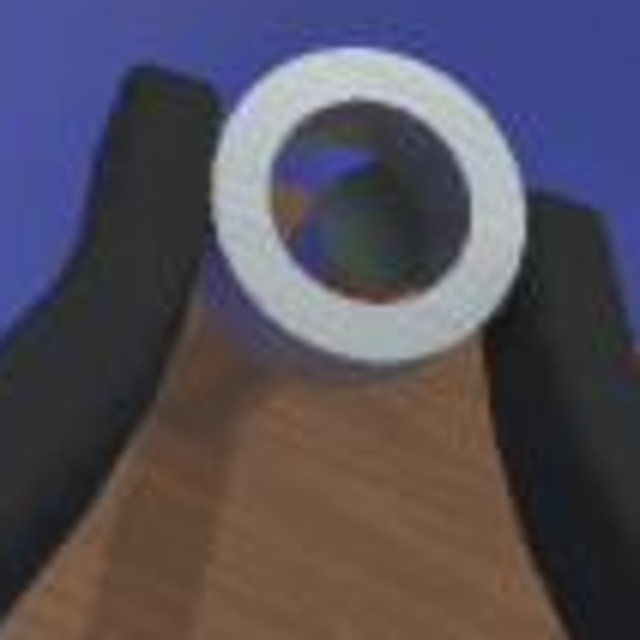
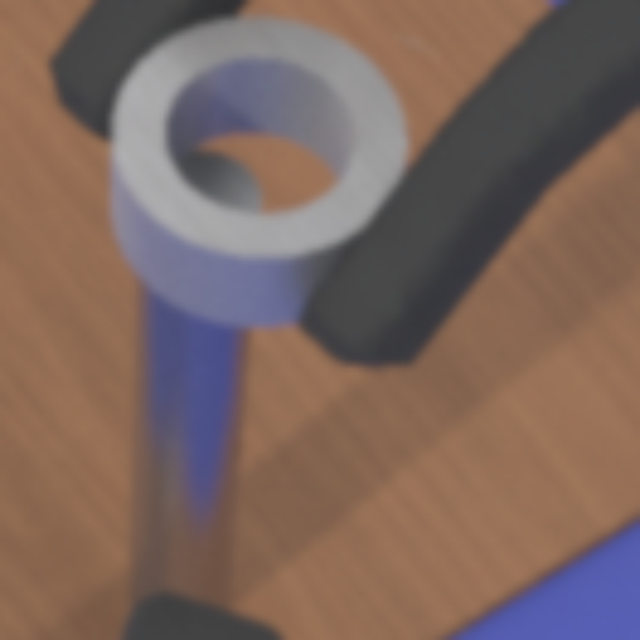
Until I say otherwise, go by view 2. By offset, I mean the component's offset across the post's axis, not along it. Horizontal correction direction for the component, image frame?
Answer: left

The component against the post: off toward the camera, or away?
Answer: toward the camera

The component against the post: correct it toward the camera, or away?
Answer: away
